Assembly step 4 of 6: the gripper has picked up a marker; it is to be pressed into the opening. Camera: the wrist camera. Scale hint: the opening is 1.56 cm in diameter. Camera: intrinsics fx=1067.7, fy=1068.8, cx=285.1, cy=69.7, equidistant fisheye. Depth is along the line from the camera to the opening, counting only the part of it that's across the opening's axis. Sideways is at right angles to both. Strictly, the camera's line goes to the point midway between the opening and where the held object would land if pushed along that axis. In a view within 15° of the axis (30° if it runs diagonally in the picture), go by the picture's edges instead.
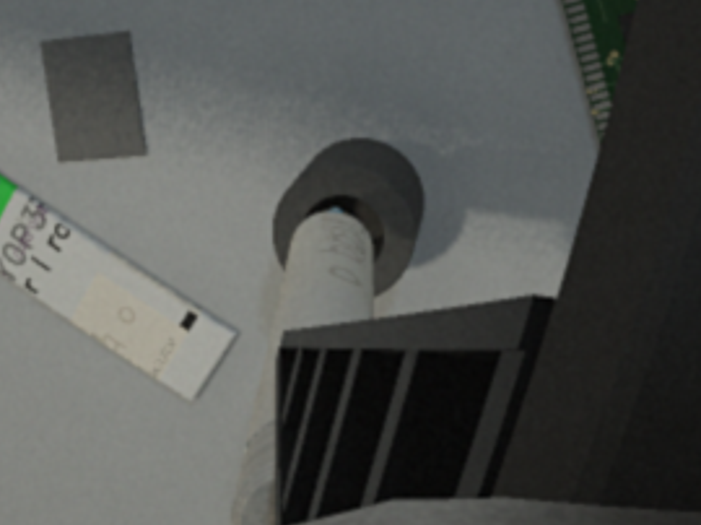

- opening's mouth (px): [342, 235]
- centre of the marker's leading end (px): [335, 211]
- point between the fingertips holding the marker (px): [301, 420]
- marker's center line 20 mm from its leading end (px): [331, 247]
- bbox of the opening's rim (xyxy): [300, 194, 384, 276]
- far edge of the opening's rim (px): [323, 270]
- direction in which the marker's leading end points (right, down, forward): [0.07, -0.15, 0.99]
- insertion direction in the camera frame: [0.19, -0.12, 0.97]
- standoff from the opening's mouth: 10.2 mm
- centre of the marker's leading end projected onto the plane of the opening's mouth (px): [343, 197]
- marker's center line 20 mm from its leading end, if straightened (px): [316, 243]

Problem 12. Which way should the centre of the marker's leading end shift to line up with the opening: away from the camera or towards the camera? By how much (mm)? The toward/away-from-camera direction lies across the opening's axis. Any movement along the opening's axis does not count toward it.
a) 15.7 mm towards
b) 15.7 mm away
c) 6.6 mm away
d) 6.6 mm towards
c

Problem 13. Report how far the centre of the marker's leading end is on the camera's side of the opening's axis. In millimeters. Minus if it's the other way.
6.6

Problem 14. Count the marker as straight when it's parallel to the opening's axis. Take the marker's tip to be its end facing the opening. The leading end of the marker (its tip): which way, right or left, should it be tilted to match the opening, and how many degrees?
Right, 7°

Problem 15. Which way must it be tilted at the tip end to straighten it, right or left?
right
